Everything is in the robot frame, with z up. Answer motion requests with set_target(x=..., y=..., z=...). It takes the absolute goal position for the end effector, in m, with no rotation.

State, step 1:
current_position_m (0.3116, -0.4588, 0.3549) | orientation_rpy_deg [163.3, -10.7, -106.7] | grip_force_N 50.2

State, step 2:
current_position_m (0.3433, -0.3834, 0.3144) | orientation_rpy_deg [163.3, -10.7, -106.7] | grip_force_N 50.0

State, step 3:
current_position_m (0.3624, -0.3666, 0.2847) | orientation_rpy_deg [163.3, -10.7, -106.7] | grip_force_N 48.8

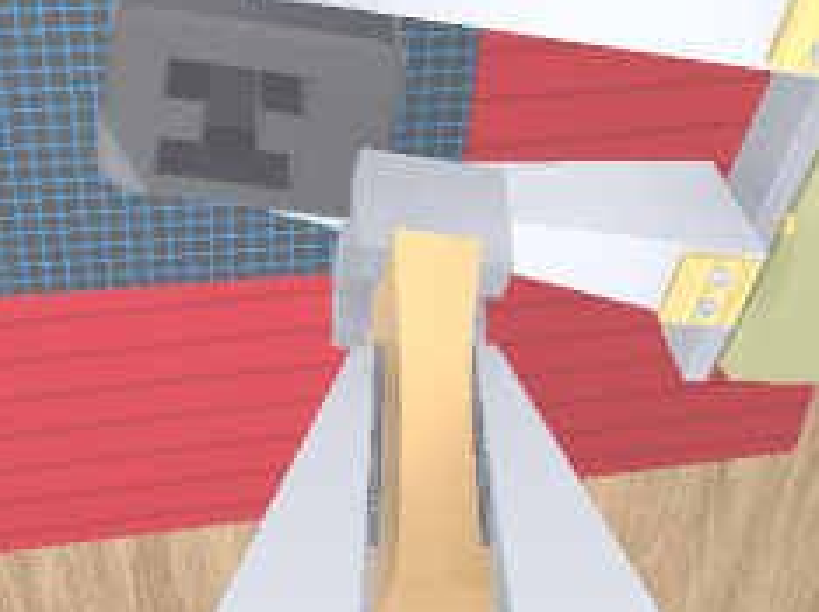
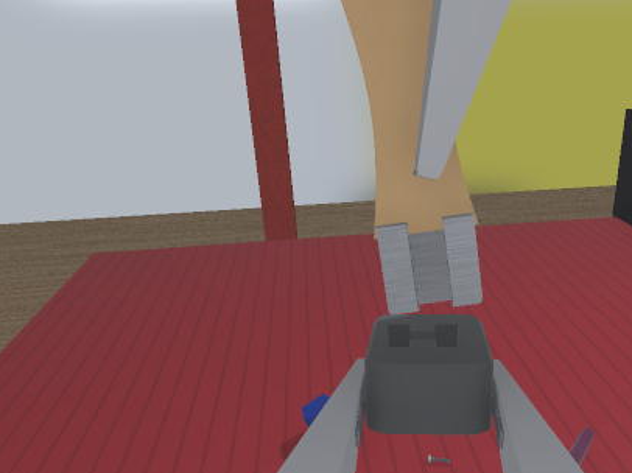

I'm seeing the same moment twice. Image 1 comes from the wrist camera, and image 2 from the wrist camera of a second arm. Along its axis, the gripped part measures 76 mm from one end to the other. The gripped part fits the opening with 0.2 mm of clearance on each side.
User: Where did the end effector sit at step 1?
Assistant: (0.3116, -0.4588, 0.3549)
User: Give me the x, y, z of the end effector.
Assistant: (0.3624, -0.3666, 0.2847)
